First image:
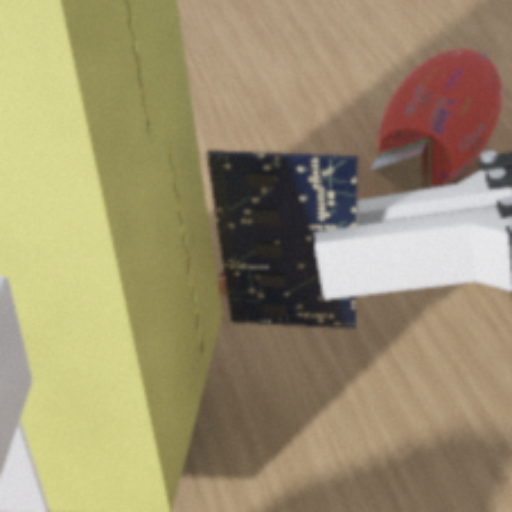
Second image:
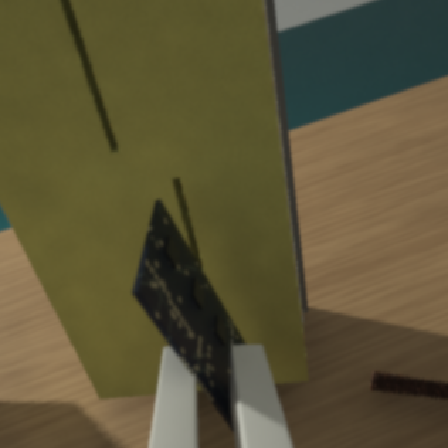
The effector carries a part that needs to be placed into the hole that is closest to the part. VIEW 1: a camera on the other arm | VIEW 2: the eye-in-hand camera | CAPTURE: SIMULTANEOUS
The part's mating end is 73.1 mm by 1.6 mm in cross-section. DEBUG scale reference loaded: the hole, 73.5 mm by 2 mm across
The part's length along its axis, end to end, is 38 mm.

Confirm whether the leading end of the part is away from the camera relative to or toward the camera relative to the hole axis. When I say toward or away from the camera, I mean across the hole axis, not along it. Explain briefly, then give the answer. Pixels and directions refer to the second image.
The second image: leading end at (218, 301), hole at (205, 289)
The first image: leading end at (220, 244), hole at (187, 257)
Let g be the gap along the axis, d the offset away from the second image's camera, and s the offset to the right in the second image
s ≈ 4.5 mm
In the second image it looks 2.9 mm out along the axis: 0.58 g + 0.81 d - 0.02 s = 2.9
In the first image it looks 8.9 mm out along the axis: 0.97 g + 0.08 d + 0.22 s = 8.9
Solving: g = 8.3 mm, d = -2.3 mm
So: Toward

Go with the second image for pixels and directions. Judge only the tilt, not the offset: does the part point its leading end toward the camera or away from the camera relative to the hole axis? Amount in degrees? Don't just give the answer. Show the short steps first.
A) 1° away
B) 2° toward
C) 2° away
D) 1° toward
If it were straight, the part would be seen about 37° from end-on
It's seen about 39° from end-on
Its tail end leans 39 - 37 = 2° away from the camera, so its leading end points toward the camera
So: B

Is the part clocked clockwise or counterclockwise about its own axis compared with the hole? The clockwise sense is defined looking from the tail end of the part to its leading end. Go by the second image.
Counterclockwise

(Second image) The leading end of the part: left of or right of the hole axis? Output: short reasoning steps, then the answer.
Leading end at (218, 301), hole at (205, 289)
Gap along the axis ≈ 8.3 mm
Pushed straight in, it lands at (220, 285)
Its miss has a component of 14.3 px right
Scale that way ≈ 3.21 px/mm
Offset = 14.3 / 3.21 = 4.5 mm
So: Right

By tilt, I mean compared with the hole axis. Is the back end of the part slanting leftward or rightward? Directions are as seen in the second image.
It slants rightward.

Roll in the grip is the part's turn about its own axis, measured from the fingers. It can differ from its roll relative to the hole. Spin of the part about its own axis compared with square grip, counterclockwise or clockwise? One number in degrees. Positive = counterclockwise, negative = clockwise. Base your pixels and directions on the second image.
25
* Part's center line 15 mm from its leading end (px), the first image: (273, 246)
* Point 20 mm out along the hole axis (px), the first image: (259, 258)
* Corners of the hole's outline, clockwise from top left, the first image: (170, 144), (203, 350), (202, 355), (168, 148)
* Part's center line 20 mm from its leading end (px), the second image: (216, 348)
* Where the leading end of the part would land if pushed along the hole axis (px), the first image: (190, 244)
